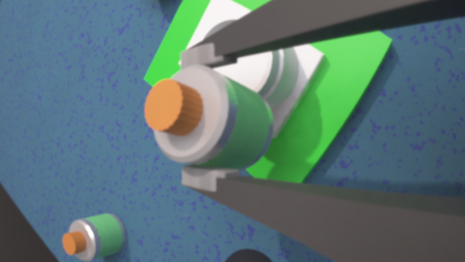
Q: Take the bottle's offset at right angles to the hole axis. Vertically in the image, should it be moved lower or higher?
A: Higher
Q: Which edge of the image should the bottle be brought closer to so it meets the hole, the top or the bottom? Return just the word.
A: top
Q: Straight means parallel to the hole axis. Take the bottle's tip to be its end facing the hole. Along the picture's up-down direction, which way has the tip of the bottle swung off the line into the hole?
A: Downward
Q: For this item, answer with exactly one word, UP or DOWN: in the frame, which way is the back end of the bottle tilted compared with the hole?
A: UP
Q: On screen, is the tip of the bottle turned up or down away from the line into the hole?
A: down
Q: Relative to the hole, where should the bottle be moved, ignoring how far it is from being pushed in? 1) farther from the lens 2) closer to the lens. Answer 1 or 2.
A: 1
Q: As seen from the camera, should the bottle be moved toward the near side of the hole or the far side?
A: far
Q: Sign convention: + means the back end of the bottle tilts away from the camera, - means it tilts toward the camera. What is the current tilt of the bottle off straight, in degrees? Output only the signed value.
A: +9
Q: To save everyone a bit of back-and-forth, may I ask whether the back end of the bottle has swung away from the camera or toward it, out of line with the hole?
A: Away
